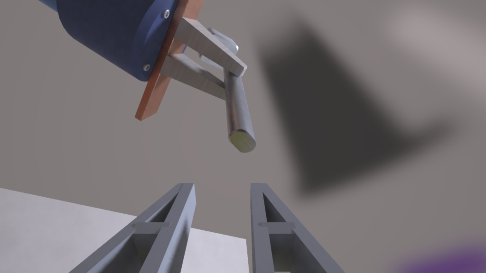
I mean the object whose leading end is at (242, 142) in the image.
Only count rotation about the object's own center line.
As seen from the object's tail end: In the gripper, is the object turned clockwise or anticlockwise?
Anticlockwise
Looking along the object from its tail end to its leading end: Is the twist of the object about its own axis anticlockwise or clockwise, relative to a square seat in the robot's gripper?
Anticlockwise
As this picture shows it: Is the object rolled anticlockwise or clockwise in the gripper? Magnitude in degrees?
Clockwise, 25 deg
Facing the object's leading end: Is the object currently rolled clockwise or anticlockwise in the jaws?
Clockwise
